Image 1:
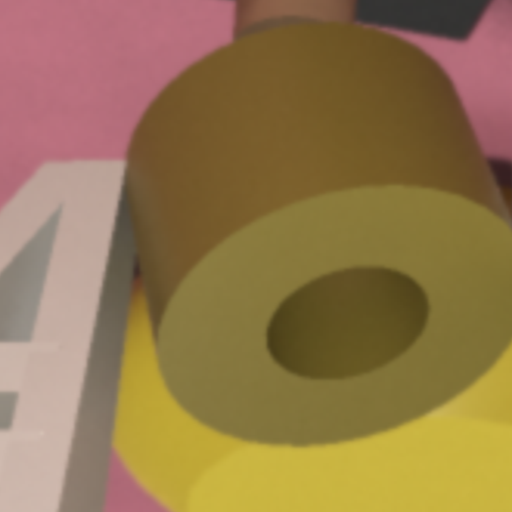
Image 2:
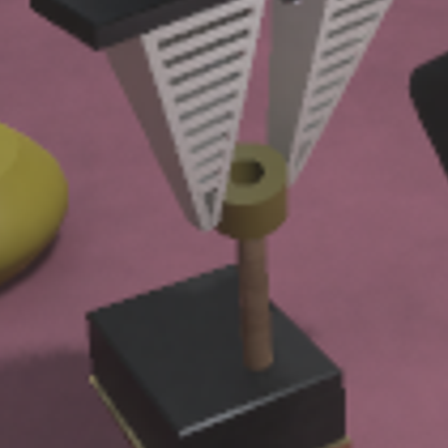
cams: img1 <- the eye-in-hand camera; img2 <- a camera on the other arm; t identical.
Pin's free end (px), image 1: (293, 51)
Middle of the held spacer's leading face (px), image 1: (296, 154)
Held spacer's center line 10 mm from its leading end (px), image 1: (333, 275)
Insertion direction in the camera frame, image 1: [0.00, -0.84, 0.54]
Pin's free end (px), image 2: (250, 234)
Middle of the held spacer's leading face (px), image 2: (248, 208)
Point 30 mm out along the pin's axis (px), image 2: (244, 127)
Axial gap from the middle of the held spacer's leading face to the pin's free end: 7.6 mm
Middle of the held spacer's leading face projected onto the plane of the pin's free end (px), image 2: (249, 235)
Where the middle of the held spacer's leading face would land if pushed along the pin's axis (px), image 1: (301, 49)
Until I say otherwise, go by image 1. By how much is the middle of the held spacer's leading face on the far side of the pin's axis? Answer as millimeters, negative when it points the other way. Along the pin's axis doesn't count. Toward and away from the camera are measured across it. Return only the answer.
-0.2
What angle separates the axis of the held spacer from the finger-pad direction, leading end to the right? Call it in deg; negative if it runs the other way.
-14
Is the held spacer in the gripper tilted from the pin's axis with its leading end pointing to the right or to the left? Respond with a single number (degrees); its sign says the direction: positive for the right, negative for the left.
-13
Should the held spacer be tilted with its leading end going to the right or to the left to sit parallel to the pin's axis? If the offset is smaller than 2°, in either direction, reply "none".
Right
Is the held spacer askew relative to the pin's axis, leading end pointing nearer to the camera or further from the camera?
Further
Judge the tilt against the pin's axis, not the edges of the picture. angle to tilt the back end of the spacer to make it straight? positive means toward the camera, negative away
-17°
